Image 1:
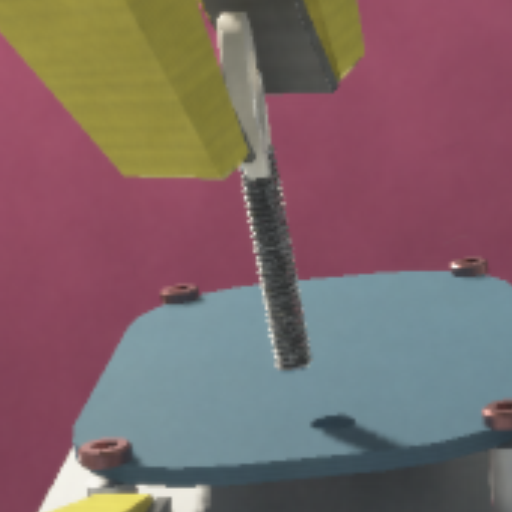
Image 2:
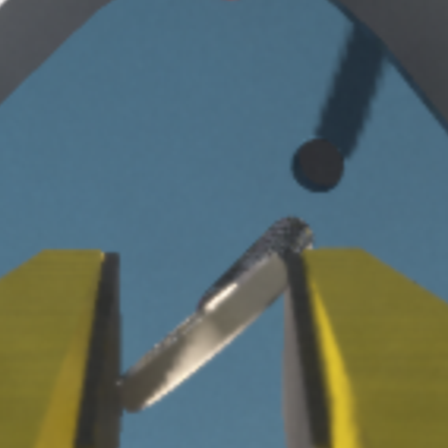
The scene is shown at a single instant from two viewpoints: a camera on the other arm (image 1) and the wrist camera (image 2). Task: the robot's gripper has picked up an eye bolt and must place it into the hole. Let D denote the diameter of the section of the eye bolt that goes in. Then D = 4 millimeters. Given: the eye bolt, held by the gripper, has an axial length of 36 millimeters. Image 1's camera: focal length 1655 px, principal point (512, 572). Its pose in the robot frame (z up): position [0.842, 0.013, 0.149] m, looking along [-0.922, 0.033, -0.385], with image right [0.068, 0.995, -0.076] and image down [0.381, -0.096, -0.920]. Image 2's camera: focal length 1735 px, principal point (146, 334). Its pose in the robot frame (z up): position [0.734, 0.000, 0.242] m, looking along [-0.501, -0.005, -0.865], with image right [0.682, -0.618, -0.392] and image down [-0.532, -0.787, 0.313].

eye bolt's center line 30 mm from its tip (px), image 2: (193, 343)
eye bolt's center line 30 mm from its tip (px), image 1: (241, 74)
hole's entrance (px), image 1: (334, 422)
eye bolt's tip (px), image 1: (294, 365)
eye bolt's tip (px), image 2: (292, 237)
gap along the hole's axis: 5 mm
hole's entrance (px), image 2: (317, 165)
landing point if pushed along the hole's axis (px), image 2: (311, 221)
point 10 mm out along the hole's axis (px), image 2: (280, 192)
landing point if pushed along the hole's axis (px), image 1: (301, 414)
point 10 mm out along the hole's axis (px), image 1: (322, 328)
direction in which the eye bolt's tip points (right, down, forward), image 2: [0.31, -0.30, 0.90]
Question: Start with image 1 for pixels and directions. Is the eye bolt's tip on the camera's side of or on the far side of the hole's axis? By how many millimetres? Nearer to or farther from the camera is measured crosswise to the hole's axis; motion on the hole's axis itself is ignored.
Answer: far side, 4 mm
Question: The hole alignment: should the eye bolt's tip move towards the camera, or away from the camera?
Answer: towards
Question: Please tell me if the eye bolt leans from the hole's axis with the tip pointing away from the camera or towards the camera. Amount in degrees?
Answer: away, 4°
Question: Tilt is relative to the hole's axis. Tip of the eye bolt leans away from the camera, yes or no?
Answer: Yes
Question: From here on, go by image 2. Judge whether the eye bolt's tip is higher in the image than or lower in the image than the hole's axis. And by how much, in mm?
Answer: lower, 5 mm
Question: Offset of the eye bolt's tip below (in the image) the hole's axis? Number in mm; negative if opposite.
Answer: 5
